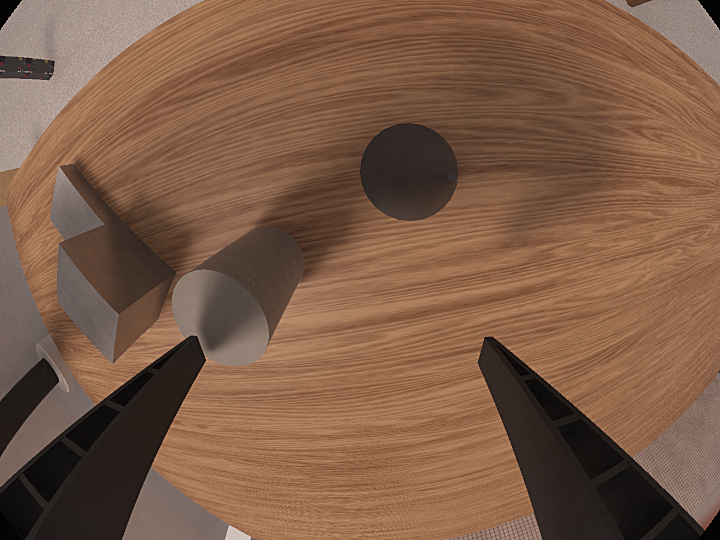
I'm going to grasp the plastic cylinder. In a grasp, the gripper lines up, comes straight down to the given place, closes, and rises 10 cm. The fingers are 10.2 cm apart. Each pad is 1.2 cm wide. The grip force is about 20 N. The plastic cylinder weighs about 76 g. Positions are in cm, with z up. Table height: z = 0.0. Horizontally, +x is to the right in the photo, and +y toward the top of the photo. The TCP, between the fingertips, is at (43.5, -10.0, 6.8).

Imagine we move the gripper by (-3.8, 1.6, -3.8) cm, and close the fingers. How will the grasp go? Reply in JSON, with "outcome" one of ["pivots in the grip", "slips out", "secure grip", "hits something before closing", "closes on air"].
{"outcome": "secure grip"}
